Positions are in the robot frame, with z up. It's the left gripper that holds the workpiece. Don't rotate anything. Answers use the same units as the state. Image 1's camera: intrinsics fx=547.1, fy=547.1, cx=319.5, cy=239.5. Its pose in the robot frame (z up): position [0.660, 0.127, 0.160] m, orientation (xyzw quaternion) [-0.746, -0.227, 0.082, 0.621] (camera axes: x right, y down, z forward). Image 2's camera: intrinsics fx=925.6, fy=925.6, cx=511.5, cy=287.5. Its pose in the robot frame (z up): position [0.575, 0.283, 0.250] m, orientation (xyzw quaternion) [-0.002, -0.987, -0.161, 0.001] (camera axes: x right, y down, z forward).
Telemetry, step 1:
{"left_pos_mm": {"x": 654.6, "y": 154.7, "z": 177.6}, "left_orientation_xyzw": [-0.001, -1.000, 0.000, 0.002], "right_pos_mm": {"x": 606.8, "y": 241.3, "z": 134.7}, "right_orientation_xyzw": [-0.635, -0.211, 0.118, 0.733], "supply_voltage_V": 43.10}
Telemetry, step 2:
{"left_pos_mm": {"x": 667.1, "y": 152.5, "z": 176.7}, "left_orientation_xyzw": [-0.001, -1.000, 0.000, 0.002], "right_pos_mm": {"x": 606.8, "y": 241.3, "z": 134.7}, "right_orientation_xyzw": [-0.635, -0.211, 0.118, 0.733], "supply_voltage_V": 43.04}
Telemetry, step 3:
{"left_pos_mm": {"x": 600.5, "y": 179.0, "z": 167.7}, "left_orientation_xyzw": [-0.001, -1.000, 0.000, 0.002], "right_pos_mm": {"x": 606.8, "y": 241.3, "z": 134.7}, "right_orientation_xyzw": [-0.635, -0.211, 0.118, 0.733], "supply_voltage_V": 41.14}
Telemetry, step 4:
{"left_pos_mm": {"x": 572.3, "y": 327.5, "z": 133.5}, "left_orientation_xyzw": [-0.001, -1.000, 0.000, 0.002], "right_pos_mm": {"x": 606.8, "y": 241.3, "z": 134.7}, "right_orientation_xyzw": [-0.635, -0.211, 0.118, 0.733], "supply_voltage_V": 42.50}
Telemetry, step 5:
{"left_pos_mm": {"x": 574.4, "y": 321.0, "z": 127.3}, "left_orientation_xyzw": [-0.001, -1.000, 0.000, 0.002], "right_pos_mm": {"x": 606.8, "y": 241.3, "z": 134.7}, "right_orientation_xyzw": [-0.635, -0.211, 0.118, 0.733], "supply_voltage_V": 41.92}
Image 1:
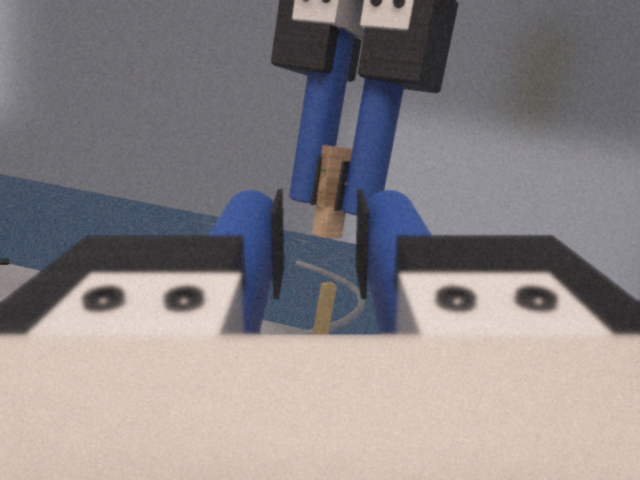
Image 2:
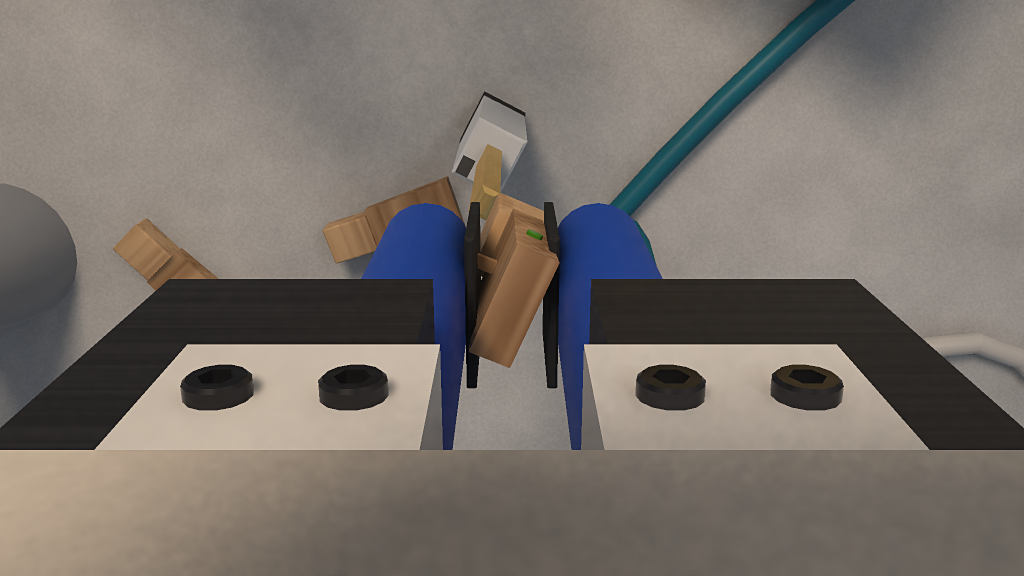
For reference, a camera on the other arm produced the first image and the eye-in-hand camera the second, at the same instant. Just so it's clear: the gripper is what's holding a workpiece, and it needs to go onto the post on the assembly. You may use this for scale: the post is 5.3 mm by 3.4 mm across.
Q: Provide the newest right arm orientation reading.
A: [-0.635, -0.211, 0.118, 0.733]
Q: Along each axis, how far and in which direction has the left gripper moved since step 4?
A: {"x": 2.1, "y": -6.5, "z": -6.2}
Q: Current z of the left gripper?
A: 127.3
